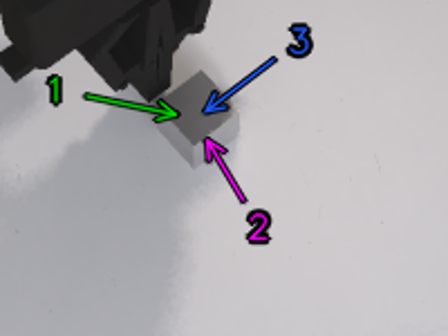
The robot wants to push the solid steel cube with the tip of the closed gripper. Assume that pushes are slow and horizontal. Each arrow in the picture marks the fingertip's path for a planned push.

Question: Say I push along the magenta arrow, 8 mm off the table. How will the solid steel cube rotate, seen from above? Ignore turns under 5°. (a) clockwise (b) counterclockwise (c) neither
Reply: c
